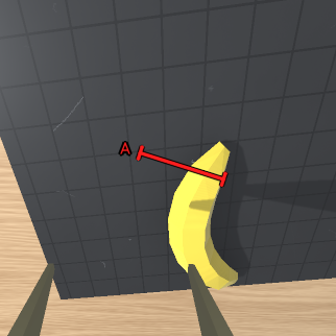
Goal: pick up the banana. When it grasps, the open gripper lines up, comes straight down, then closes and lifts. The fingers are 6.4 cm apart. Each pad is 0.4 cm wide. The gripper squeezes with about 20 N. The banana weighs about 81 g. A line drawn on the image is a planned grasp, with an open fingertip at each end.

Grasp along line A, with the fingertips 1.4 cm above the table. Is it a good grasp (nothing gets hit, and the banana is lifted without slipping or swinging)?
No.
